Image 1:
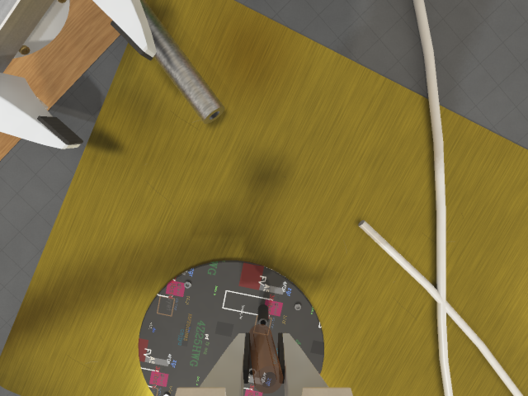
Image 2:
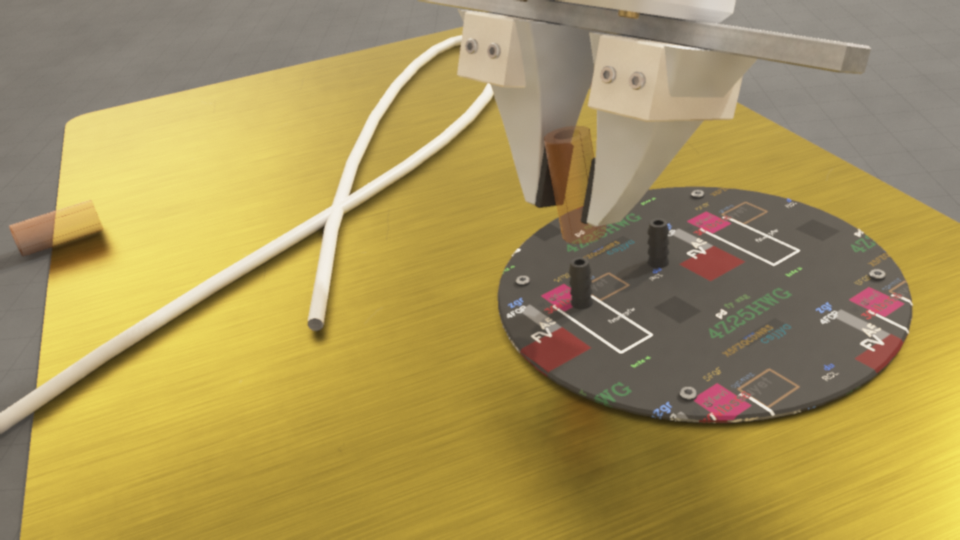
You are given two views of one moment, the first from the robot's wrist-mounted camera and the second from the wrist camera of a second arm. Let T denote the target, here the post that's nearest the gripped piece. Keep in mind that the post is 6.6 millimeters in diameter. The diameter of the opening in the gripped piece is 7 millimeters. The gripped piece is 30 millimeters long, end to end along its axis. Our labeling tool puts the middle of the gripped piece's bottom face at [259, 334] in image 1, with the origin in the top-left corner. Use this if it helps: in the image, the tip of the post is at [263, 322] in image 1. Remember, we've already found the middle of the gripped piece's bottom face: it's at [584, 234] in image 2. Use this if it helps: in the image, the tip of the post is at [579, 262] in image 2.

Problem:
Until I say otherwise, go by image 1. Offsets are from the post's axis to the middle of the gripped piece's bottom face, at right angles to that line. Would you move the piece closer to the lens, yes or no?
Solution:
Yes
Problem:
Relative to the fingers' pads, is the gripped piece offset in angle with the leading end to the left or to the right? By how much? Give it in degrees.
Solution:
8° left
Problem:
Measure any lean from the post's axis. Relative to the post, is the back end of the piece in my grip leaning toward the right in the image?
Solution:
Yes
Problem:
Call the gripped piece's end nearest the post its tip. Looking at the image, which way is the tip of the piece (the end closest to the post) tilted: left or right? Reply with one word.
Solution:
left
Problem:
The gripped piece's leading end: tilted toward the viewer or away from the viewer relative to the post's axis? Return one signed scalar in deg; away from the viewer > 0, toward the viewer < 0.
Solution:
0
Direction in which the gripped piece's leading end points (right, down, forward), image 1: [-0.14, -0.10, 0.99]
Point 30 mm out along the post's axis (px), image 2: [573, 168]
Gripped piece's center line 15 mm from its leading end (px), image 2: [575, 185]
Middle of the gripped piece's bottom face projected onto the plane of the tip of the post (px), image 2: [586, 262]
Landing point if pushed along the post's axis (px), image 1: [260, 324]
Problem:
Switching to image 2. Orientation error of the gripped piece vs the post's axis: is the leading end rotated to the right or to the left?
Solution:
Right
